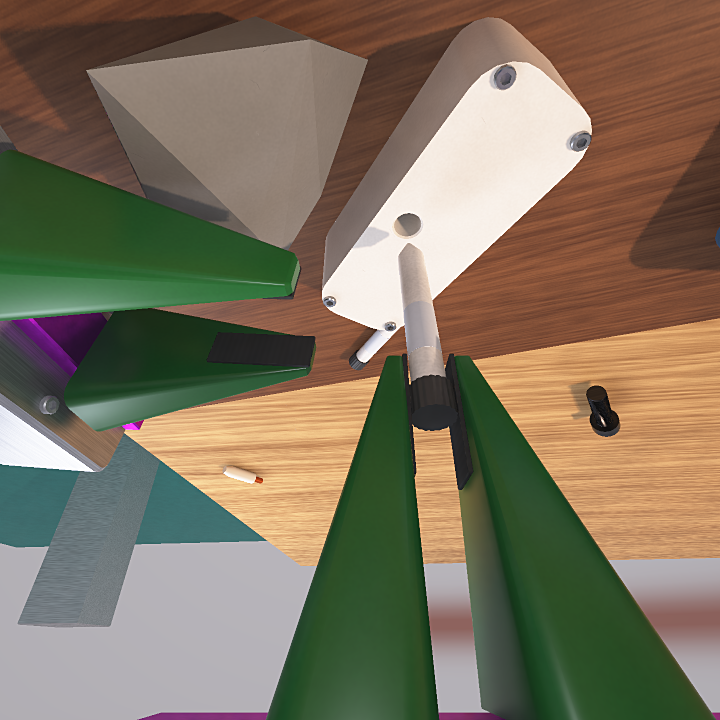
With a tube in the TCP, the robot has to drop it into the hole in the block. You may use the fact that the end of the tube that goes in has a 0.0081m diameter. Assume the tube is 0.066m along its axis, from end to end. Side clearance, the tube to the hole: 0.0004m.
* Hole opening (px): [407, 226]
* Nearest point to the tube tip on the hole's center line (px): [409, 241]
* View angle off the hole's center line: 37°
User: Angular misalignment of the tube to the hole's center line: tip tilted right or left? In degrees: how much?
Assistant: Left, 1°
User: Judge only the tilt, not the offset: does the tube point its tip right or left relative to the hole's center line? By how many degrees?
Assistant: Left, 1°
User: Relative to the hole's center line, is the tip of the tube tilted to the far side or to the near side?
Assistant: Far side
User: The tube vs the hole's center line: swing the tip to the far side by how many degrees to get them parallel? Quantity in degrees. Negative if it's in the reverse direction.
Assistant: -6
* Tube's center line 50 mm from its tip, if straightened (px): [423, 376]
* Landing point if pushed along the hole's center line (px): [407, 230]
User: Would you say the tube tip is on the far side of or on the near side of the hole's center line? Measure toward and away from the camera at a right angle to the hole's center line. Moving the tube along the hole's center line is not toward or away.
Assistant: Far side
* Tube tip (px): [408, 245]
